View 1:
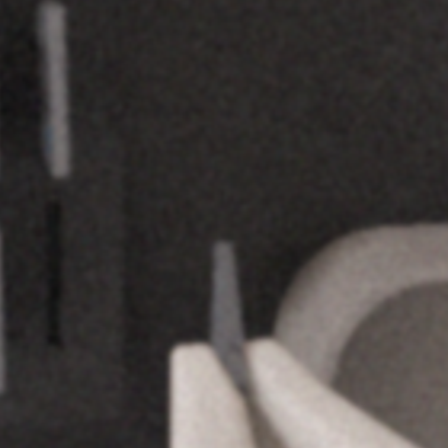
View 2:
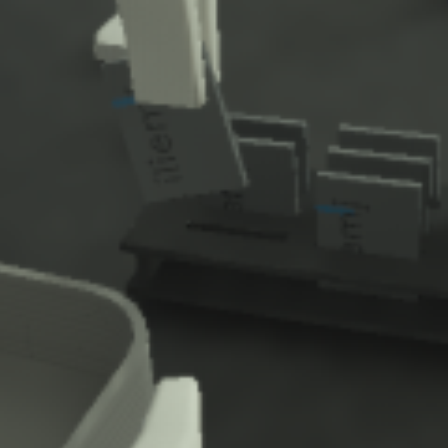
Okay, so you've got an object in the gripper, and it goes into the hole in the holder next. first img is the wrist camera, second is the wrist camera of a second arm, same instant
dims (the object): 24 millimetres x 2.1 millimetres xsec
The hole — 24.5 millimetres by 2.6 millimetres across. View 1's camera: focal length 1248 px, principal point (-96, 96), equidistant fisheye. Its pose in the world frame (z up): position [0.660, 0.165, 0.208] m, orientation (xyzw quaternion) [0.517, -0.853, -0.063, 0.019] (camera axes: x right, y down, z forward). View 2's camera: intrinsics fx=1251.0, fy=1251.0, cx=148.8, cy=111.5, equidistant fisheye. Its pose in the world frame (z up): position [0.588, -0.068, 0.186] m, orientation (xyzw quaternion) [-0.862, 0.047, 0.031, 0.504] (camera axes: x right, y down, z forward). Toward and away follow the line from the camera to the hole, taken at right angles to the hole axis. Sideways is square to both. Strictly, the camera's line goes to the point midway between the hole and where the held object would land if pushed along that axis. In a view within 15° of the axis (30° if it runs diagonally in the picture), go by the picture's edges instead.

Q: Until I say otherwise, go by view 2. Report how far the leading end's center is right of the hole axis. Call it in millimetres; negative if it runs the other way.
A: -8.2
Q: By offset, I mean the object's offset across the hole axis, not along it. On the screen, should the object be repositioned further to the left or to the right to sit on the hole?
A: It should be repositioned further to the right.
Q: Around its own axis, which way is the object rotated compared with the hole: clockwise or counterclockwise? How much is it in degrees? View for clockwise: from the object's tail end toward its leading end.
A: 0 degrees
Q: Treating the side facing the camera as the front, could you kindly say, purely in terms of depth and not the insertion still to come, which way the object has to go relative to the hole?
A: Toward the back
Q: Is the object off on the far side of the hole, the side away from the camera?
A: No
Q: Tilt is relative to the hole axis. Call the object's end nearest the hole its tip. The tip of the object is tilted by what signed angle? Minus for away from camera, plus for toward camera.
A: +15°
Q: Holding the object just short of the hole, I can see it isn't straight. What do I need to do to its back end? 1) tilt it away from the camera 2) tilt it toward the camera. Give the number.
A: 2
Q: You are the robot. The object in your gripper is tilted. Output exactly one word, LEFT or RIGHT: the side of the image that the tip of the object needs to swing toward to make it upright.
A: LEFT
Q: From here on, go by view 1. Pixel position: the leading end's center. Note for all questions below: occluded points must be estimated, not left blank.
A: (220, 314)
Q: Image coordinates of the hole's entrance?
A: (54, 277)
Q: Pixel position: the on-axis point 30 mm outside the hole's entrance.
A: (73, 335)
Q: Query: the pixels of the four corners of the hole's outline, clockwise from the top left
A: (44, 203), (60, 202), (64, 348), (48, 349)
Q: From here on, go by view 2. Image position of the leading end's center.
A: (196, 194)
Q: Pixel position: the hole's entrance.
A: (236, 231)
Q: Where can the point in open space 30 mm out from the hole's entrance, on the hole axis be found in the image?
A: (227, 122)
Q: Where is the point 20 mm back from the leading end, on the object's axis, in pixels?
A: (168, 107)
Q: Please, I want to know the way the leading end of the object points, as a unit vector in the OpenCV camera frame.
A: [0.30, 0.92, 0.24]
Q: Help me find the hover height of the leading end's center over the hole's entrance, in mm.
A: 24.7 mm
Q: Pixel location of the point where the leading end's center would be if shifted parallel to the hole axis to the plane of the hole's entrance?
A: (205, 285)
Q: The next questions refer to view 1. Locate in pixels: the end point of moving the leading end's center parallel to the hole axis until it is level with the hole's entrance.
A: (187, 269)
